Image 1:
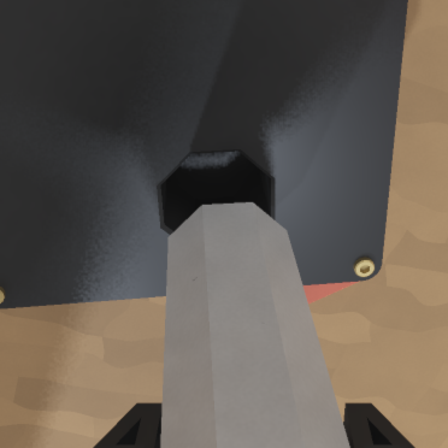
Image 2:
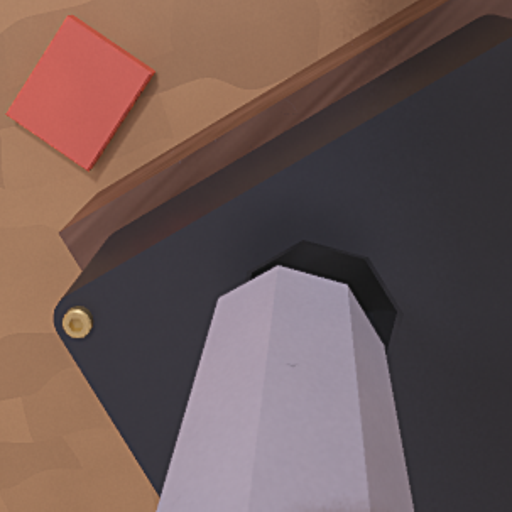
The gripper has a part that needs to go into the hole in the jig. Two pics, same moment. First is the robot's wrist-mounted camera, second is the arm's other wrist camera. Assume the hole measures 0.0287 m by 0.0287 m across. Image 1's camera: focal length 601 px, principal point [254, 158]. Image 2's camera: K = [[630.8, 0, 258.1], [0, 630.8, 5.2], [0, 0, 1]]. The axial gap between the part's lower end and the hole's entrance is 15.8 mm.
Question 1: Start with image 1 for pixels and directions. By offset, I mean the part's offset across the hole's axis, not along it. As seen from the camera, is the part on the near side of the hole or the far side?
far
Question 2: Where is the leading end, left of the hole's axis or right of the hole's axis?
right
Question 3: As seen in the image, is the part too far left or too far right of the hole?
Too far right
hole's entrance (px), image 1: [217, 203]
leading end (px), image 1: [228, 254]
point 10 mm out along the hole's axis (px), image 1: [219, 223]
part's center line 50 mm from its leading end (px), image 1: [249, 423]
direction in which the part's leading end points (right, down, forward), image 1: [-0.11, -0.43, 0.90]
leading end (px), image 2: [291, 354]
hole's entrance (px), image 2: [316, 323]
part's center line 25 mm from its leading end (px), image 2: [284, 472]
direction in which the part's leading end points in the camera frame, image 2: [0.09, -0.06, 0.99]
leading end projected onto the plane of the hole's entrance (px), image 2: [294, 304]
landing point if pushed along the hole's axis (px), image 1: [224, 220]
